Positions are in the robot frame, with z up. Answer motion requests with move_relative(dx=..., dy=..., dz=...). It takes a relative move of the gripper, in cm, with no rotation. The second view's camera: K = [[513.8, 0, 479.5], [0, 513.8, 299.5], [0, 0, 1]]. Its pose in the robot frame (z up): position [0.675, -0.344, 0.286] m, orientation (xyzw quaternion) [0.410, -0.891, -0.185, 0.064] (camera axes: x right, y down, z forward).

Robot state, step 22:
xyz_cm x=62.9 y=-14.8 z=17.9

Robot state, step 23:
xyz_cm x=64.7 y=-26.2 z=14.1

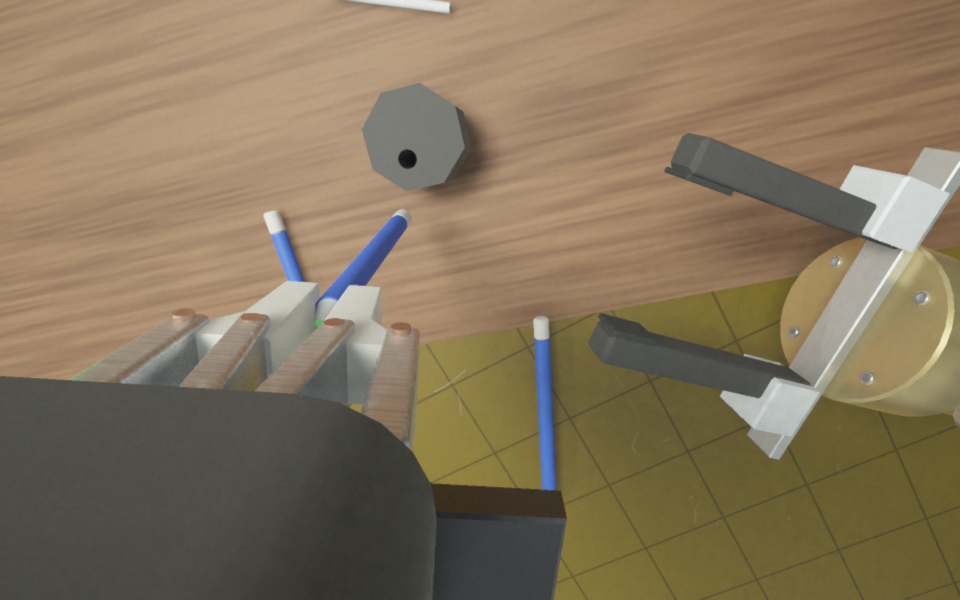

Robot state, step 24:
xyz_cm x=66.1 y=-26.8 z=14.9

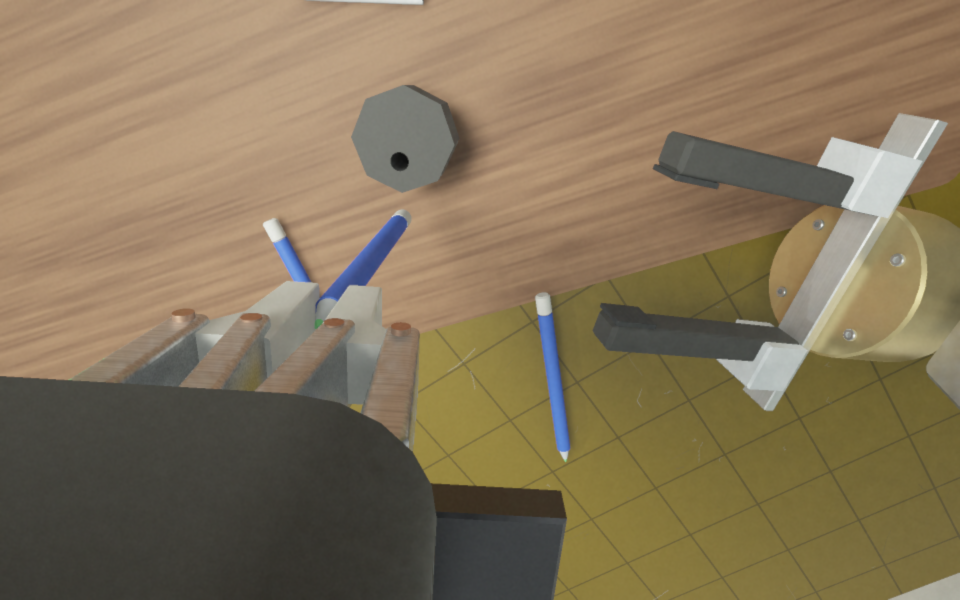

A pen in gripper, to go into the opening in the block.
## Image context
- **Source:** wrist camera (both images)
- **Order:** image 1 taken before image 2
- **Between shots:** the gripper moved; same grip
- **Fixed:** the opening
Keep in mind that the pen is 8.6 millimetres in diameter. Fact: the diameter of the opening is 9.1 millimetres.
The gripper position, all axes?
x=66.1 y=-26.8 z=14.9
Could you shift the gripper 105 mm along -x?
move_relative(dx=-10.5, dy=0.0, dz=0.0)
